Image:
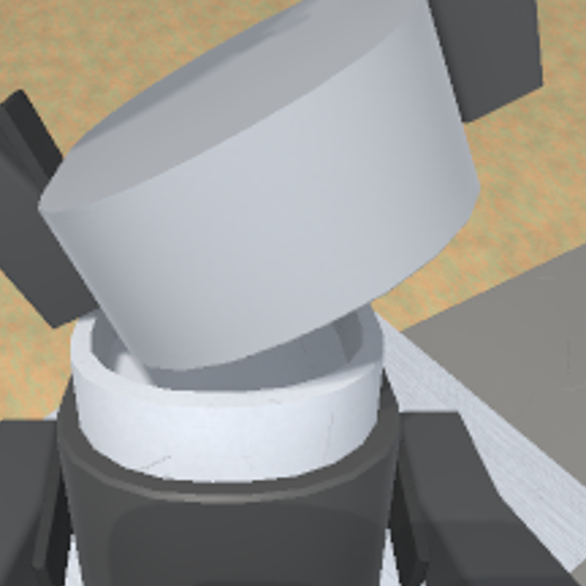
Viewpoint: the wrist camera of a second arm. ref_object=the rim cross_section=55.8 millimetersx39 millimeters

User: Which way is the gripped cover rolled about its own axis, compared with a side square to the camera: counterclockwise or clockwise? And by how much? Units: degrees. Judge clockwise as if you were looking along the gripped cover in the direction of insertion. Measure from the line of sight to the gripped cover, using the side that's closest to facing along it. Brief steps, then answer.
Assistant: Across its leading end, its midline runs from (136, 301) to (447, 148)
Square to the camera, that would run from (135, 305) to (444, 146)
So it's rolled about 3° clockwise
So: 3° clockwise
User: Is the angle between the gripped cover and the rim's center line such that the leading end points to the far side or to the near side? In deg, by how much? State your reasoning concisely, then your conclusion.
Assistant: If it were straight, the gripped cover would be seen about 73° from end-on
It's seen about 71° from end-on
Its rear end leans 73 - 71 = 2° to the near side, so its leading end points to the far side
So: 2° to the far side
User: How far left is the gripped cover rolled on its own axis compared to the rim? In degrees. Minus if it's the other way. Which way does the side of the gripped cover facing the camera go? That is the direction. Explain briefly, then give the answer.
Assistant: Across its leading end, its midline runs from (136, 301) to (447, 148)
Matched to the rim, that would run from (136, 301) to (448, 148)
So it's rolled about 0°
So: 0
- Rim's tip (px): (225, 303)
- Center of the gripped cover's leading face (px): (282, 229)
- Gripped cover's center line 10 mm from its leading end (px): (249, 156)
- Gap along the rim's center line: 10.1 mm
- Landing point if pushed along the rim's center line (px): (281, 303)
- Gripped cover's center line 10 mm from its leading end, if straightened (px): (285, 146)
